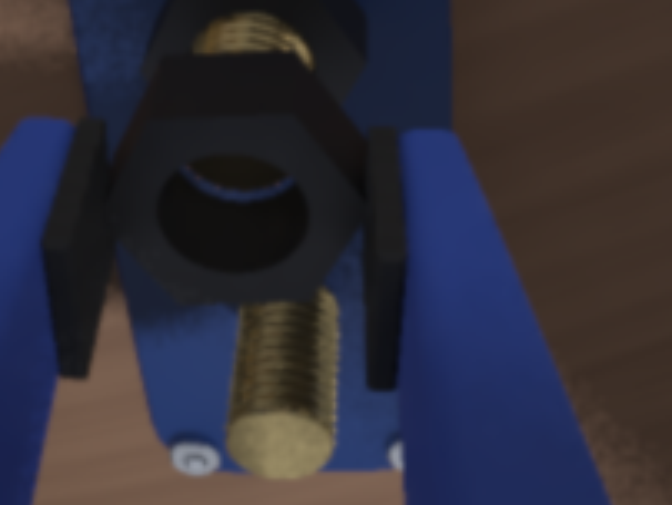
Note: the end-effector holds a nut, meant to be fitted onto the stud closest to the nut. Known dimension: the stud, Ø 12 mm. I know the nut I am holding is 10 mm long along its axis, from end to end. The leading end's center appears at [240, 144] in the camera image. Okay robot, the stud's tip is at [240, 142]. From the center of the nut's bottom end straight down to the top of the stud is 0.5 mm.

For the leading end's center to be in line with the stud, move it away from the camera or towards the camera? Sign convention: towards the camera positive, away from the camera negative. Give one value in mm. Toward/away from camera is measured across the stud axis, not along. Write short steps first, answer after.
Leading end at [240, 144], stud at [240, 142]
Gap along the axis ≈ 0.5 mm
Pushed straight on, it lands at [240, 141]
Its miss has a component of 0.4 px towards the camera
Scale that way ≈ 9.3 px/mm
Offset = 0.4 / 9.3 = 0.0 mm
Final answer: 0.0
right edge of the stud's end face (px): [305, 152]
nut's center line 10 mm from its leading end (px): [232, 214]
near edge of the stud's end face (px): [248, 87]
